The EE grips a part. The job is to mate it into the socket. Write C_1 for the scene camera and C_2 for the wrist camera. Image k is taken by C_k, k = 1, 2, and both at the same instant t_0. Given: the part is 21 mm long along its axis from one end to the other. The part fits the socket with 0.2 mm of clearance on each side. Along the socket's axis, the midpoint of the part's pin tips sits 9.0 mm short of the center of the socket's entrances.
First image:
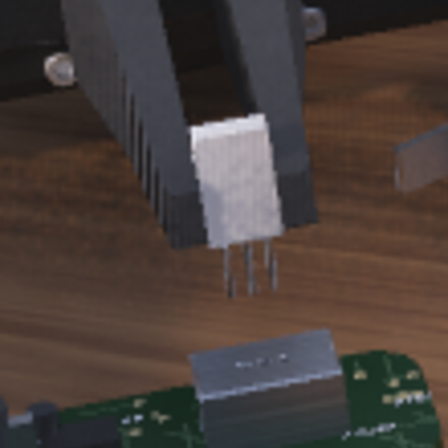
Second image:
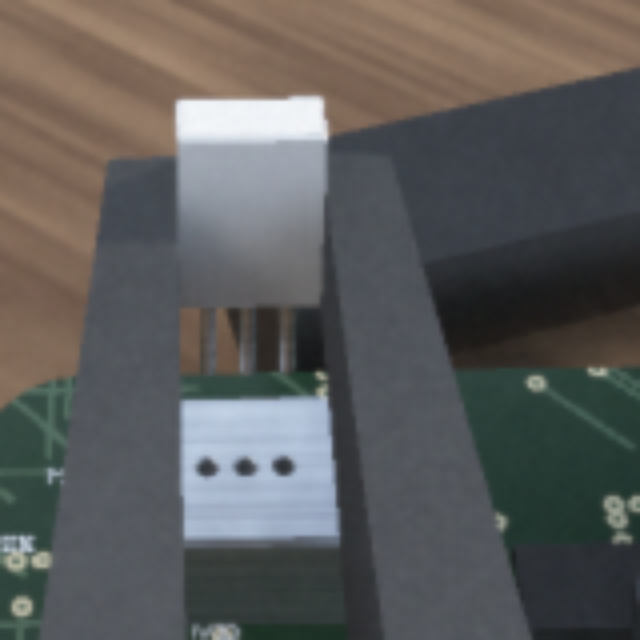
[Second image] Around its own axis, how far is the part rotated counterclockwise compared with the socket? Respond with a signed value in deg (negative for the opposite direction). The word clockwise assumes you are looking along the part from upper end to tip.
0.0
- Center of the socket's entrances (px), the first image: (264, 361)
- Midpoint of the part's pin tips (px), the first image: (253, 292)
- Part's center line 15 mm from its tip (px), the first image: (235, 174)
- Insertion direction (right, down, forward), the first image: [0.14, 0.95, 0.29]
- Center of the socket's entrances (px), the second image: (245, 466)
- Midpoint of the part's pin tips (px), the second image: (247, 369)
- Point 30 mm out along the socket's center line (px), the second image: (252, 117)
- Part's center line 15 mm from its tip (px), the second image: (249, 193)
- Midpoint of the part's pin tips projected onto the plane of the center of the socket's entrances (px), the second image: (245, 464)
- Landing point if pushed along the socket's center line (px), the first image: (265, 361)
